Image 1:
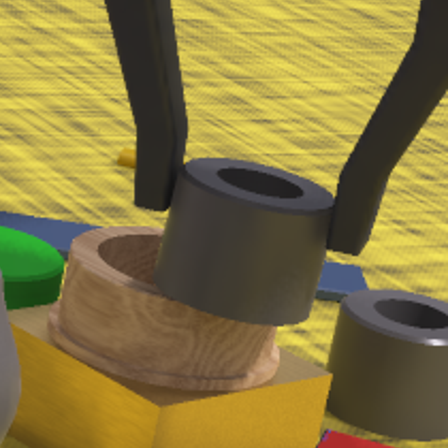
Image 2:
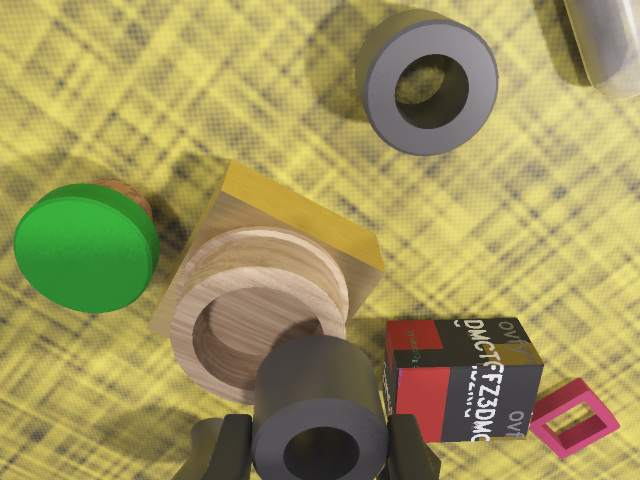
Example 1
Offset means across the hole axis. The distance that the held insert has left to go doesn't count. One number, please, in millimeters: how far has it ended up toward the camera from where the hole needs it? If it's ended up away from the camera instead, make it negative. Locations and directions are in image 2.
-14.1 mm

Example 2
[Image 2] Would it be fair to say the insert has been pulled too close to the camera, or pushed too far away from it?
pushed

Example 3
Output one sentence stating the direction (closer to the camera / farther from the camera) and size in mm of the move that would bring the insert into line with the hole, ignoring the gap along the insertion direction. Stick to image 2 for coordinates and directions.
Move it 14.1 mm closer to the camera.

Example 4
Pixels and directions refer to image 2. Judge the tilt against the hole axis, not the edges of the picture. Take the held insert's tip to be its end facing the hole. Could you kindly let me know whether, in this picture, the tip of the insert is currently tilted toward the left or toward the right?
The tip is tilted toward the left.

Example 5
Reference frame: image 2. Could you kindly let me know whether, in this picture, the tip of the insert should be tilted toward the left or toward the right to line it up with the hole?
The tip should be tilted toward the right.

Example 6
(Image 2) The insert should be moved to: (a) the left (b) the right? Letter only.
a

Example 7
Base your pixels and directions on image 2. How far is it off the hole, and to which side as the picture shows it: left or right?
16.6 mm to the right

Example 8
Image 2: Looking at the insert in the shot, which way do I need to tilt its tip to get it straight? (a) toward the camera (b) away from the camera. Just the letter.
a

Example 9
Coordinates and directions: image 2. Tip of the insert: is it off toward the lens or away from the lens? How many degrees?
Away from the lens, 2°
